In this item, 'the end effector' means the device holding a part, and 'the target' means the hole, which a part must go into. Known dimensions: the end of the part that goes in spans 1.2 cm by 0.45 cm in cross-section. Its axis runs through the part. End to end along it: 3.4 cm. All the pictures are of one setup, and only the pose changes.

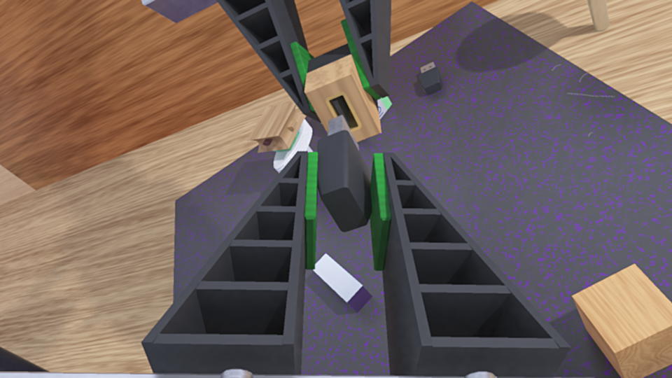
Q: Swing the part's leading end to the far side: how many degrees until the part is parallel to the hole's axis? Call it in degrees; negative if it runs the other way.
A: 0

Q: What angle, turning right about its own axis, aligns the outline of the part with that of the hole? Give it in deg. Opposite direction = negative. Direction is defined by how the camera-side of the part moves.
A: 0

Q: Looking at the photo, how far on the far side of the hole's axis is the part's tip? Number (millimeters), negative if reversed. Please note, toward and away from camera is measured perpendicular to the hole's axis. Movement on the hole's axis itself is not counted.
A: 0
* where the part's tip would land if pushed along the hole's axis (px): [343, 113]

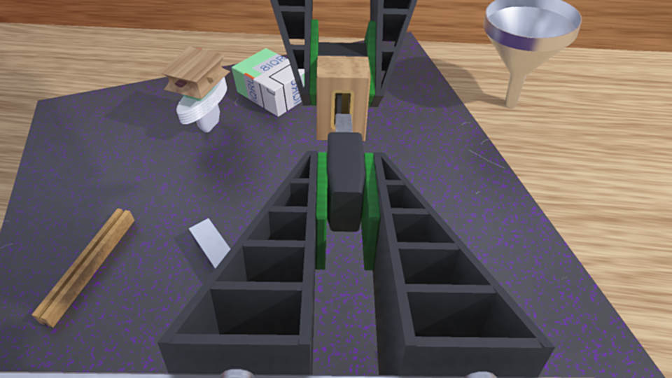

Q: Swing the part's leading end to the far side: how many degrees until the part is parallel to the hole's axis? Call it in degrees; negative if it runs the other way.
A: 0

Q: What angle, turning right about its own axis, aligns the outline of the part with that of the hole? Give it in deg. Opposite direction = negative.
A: 0

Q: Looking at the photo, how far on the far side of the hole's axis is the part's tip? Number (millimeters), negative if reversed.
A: 0
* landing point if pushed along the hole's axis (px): [342, 110]

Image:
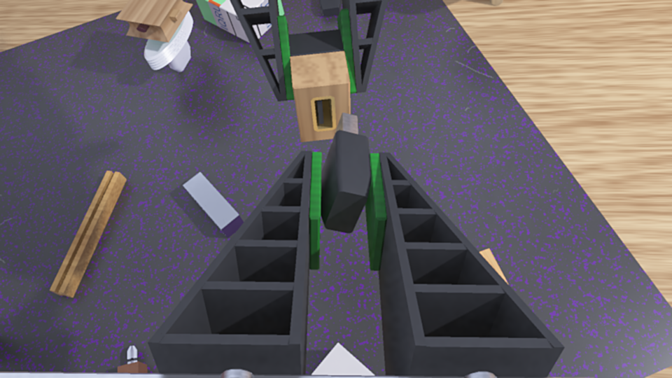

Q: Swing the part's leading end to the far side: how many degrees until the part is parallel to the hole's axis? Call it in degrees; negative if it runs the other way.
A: -14

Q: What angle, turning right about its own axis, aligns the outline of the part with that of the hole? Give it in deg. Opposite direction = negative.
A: -19

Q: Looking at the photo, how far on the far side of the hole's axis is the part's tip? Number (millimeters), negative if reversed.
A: 2
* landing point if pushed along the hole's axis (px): [341, 117]

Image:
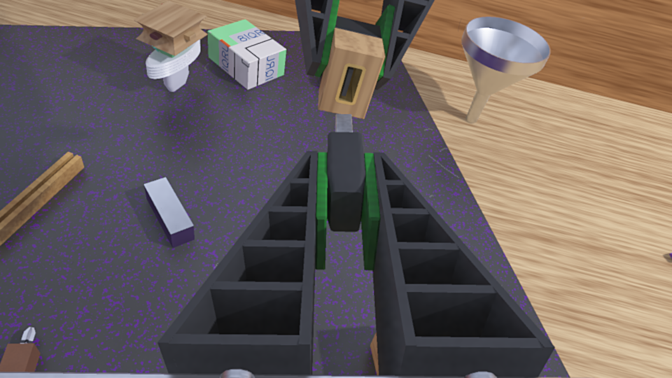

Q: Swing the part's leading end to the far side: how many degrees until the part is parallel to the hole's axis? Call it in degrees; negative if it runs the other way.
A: -1

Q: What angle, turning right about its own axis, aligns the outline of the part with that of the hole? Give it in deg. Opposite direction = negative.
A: 12

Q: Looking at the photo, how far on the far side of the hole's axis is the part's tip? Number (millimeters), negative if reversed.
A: 4
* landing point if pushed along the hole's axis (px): [342, 95]

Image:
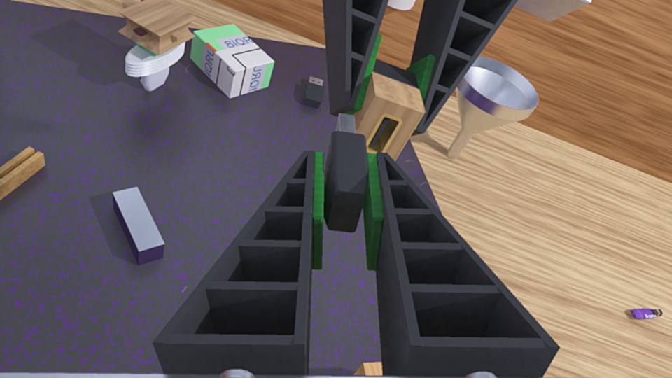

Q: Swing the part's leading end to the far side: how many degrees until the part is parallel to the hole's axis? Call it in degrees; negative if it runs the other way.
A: 0

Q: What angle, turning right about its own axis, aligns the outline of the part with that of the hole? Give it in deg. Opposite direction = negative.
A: 12

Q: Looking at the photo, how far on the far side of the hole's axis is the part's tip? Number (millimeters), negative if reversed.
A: -3
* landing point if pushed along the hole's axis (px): [343, 130]

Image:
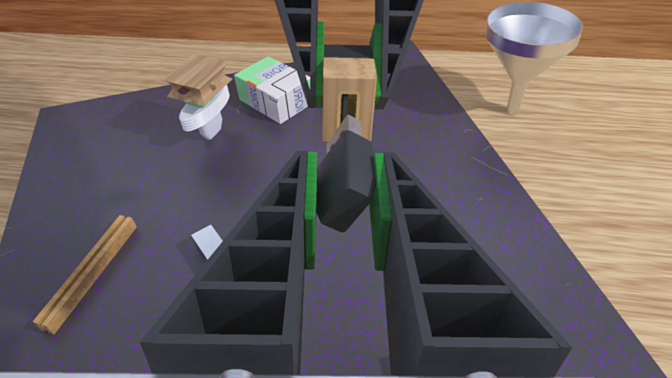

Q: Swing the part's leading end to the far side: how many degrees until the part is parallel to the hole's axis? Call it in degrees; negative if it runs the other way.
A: 0

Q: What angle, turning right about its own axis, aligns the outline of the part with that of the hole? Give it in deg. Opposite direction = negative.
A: -29

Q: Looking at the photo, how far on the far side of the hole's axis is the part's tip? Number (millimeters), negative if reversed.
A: 0
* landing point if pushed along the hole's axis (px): [342, 112]

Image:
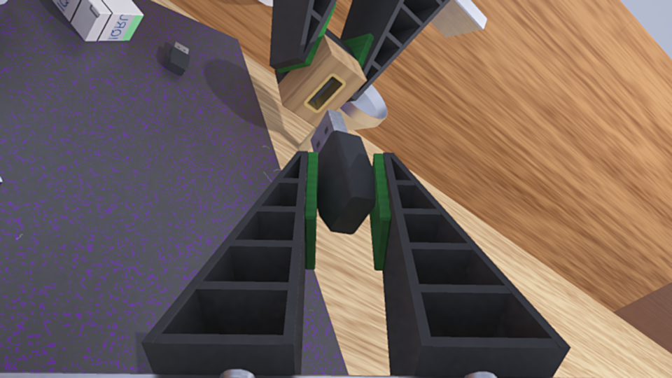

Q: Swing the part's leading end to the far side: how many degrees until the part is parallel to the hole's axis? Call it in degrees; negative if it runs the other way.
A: 4

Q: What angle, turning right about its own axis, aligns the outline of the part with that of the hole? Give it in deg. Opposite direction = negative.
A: 18

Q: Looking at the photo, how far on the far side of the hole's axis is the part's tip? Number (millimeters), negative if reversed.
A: -2
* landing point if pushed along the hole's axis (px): [314, 92]

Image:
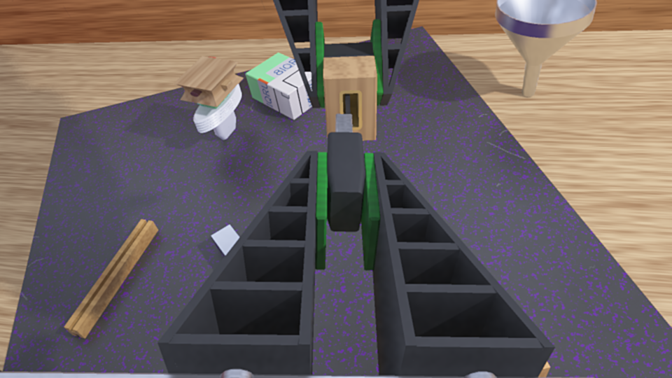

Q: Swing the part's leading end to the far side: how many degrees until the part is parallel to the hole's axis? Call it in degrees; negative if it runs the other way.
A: 0

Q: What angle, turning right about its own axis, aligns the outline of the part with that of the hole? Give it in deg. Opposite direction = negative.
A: -4

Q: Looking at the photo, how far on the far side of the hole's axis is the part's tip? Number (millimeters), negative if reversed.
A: 0
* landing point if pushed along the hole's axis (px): [342, 110]
